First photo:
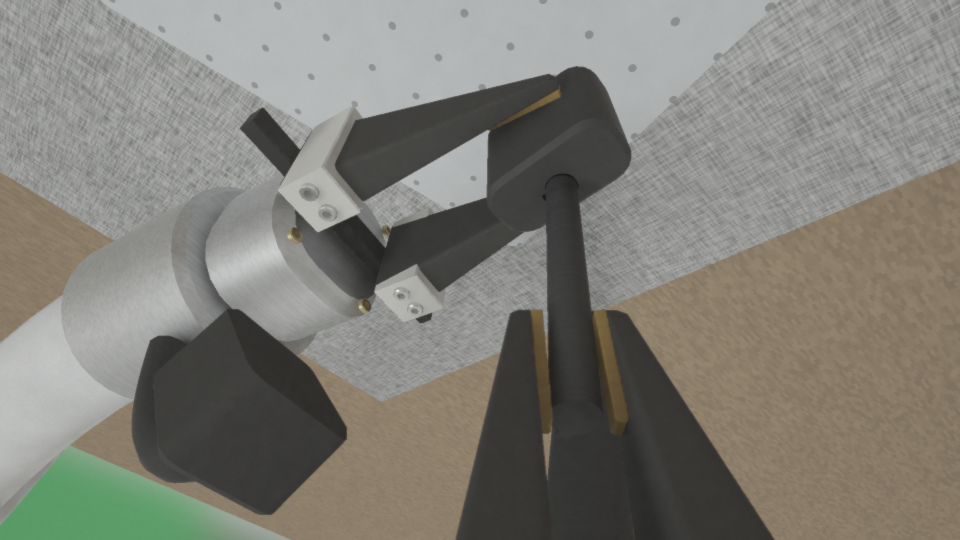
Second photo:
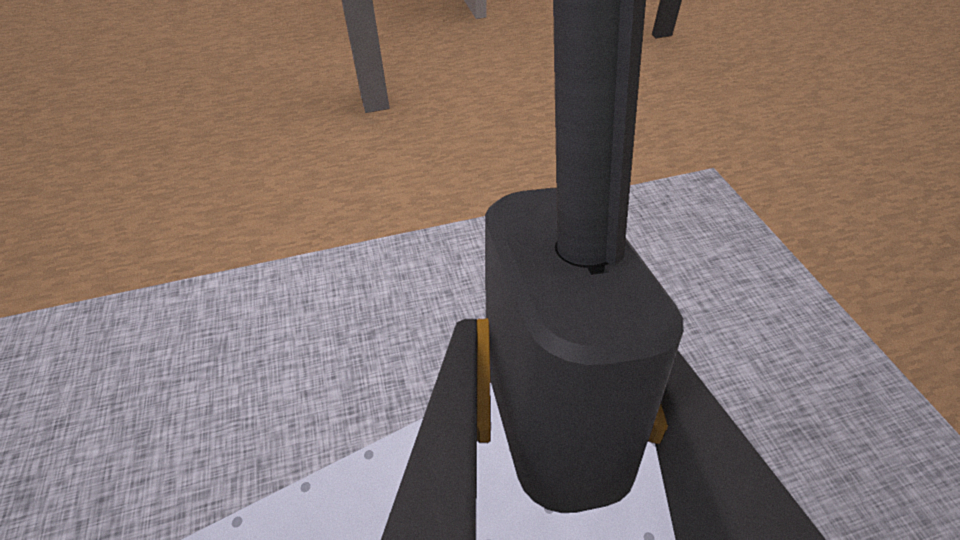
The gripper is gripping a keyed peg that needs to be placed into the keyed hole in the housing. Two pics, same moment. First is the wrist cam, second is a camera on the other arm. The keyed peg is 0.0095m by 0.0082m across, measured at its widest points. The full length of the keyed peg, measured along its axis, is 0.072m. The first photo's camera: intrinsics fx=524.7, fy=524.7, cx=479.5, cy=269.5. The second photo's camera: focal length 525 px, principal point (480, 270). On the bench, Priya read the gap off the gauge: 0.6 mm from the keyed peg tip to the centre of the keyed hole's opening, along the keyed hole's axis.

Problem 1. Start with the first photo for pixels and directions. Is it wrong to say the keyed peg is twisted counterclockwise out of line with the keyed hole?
No

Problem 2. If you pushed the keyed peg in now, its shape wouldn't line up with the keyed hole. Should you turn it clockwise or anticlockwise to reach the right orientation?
Turn it clockwise.

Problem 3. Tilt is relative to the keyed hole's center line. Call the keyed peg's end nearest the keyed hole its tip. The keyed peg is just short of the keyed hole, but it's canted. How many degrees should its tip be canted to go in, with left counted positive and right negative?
+3°

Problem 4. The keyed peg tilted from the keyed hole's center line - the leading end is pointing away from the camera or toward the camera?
away

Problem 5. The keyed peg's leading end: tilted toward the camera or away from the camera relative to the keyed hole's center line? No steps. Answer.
away

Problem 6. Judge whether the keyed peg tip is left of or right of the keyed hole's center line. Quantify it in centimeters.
left, 0.01 cm

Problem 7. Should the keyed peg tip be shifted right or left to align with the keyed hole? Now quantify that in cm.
right, 0.01 cm
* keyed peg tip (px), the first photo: (561, 189)
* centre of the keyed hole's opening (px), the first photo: (561, 187)
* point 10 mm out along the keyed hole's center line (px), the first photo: (565, 209)
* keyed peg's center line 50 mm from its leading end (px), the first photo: (569, 319)
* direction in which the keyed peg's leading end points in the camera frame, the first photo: [0.09, -0.60, 0.79]
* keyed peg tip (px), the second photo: (586, 246)
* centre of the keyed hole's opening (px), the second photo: (585, 249)
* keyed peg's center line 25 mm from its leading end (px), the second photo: (591, 67)
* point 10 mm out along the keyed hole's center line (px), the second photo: (594, 187)
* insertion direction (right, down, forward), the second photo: [0.01, 0.79, 0.62]
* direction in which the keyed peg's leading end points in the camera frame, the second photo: [0.11, 0.76, 0.64]
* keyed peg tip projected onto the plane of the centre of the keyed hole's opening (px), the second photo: (586, 249)
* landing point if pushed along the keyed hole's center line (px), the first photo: (561, 188)
